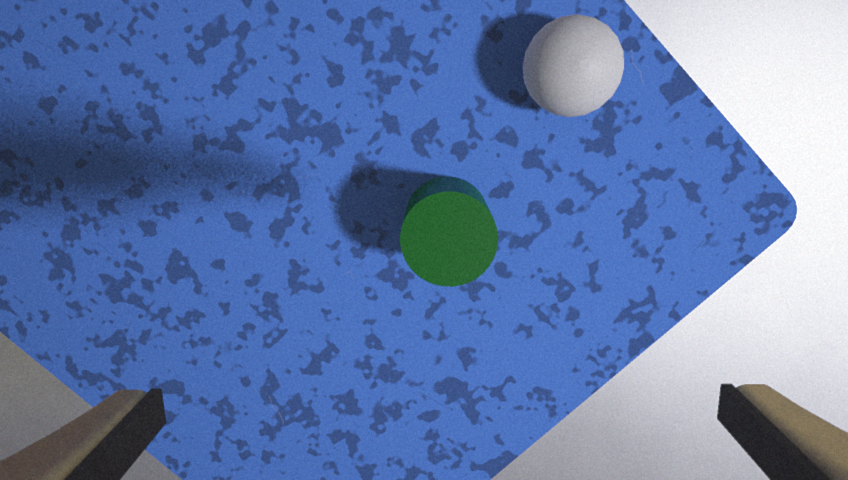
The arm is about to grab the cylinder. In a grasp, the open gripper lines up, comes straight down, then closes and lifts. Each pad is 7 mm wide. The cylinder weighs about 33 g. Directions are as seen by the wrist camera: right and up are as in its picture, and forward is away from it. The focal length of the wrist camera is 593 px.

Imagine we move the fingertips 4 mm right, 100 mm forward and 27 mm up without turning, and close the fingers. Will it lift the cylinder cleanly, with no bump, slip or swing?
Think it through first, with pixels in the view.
Open fingertips: (303, 245) and (583, 241)
Their height above the table: 44 mm
Way in: clear.
Between the pads: nothing. They close 5 mm short of it.
Answer: No
